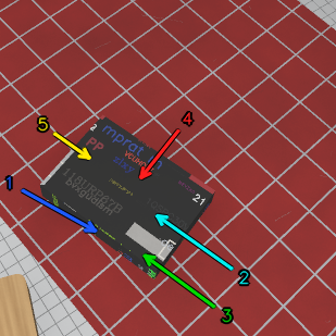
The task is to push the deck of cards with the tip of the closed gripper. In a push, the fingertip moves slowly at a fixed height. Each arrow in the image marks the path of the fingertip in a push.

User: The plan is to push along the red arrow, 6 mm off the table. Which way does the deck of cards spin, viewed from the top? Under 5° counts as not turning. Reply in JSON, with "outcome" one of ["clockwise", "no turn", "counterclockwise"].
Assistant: {"outcome": "no turn"}
